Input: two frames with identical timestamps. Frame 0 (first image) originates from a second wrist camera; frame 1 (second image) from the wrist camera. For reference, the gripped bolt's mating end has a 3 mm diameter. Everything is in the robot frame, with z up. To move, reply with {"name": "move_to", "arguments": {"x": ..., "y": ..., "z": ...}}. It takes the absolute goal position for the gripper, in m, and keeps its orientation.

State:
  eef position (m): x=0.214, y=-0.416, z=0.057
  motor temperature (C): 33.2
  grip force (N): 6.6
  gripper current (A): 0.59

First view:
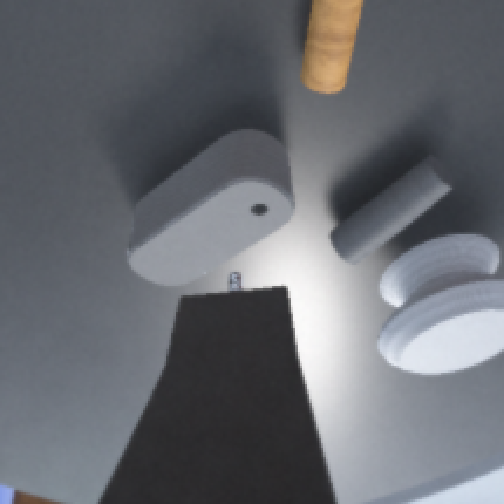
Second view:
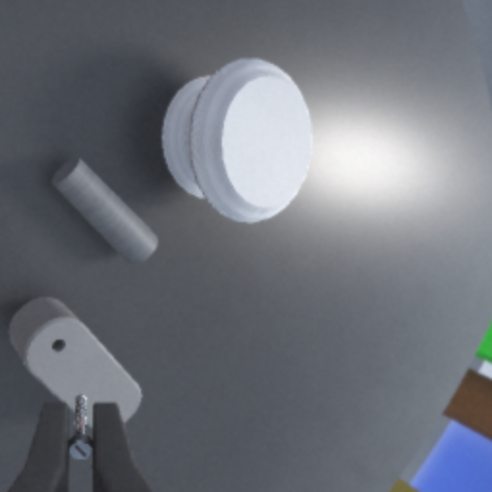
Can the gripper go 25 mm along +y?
{"name": "move_to", "arguments": {"x": 0.214, "y": -0.391, "z": 0.057}}
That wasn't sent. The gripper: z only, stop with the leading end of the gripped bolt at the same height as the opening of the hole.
{"name": "move_to", "arguments": {"x": 0.214, "y": -0.416, "z": 0.036}}
